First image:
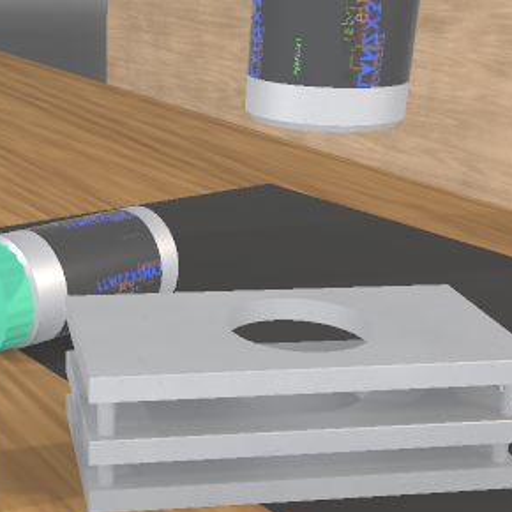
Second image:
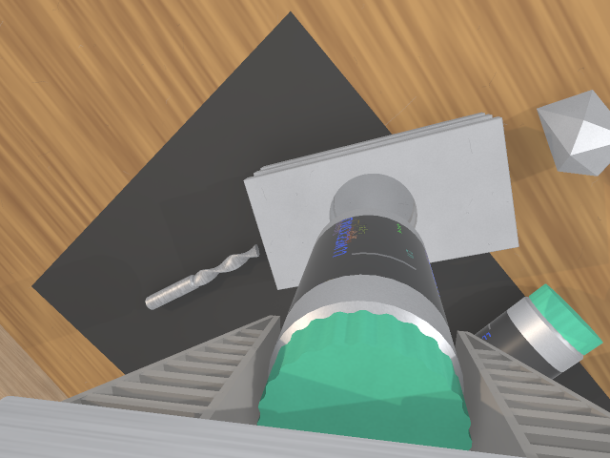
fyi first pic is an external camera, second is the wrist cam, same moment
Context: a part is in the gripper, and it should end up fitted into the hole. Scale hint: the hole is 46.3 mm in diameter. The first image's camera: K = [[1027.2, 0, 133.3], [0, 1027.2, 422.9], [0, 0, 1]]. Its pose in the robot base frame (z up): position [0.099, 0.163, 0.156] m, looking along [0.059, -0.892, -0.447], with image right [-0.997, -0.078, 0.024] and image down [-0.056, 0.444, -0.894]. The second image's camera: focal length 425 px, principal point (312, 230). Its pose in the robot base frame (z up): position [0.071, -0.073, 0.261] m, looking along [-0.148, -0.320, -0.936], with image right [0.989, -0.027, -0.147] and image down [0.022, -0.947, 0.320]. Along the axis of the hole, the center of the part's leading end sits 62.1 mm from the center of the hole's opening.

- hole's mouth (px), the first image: (299, 323)
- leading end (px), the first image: (323, 118)
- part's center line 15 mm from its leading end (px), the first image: (328, 62)
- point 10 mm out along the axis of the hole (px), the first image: (302, 292)
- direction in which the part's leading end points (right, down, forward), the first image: [-0.02, 0.89, 0.45]
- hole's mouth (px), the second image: (372, 216)
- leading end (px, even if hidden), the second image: (368, 260)
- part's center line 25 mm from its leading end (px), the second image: (367, 289)
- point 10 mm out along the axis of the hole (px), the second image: (372, 222)
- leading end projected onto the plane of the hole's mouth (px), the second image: (371, 215)
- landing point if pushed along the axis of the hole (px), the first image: (302, 324)
